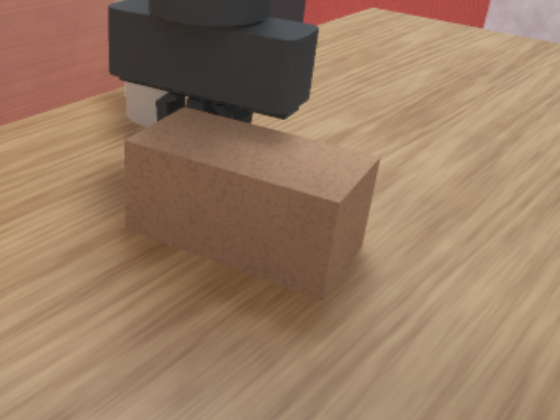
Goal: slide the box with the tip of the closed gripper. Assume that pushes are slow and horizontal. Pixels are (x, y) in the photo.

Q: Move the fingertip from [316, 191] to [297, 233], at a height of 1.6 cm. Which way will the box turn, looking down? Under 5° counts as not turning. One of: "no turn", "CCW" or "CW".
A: CW

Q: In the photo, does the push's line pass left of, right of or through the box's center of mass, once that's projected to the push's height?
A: Right of it

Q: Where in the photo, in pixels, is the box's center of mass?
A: [246, 194]

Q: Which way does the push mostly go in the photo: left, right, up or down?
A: down
